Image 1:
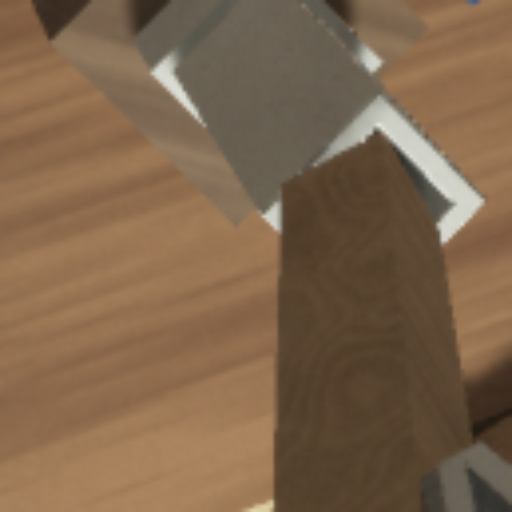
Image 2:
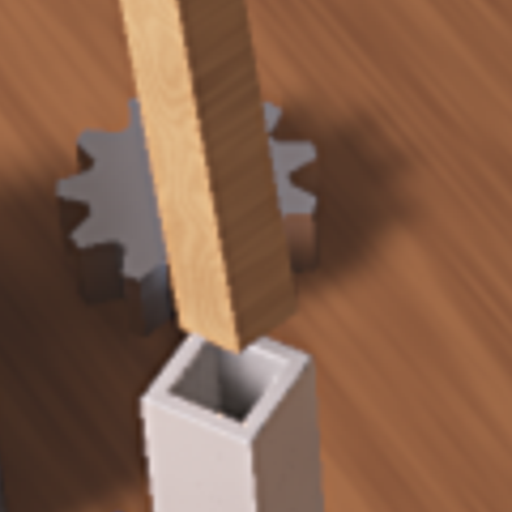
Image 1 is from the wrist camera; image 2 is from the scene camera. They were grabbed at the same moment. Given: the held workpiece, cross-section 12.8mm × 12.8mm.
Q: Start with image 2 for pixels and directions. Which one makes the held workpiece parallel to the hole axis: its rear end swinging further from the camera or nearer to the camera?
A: nearer
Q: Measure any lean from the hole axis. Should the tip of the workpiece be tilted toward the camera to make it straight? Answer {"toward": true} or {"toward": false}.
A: {"toward": false}
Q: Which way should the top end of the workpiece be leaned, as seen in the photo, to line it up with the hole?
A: Right
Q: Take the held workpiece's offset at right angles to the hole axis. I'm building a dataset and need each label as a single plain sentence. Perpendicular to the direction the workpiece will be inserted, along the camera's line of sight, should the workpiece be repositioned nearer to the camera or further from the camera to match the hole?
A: It should be repositioned nearer to the camera.
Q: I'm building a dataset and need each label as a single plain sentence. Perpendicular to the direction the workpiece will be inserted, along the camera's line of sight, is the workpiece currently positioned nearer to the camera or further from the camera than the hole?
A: It is positioned further from the camera.
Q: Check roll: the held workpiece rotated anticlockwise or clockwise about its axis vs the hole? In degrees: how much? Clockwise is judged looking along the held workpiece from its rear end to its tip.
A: 13.1 deg clockwise
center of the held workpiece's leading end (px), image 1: [360, 206]
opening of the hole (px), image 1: [375, 207]
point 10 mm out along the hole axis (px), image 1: [403, 243]
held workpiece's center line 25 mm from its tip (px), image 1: [367, 316]
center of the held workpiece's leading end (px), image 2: [239, 319]
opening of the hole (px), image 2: [228, 376]
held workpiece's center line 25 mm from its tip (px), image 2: [215, 185]
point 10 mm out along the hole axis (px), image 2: [224, 335]
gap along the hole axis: 7 mm
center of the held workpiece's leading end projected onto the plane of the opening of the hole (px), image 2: [242, 350]
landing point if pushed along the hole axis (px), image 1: [340, 180]
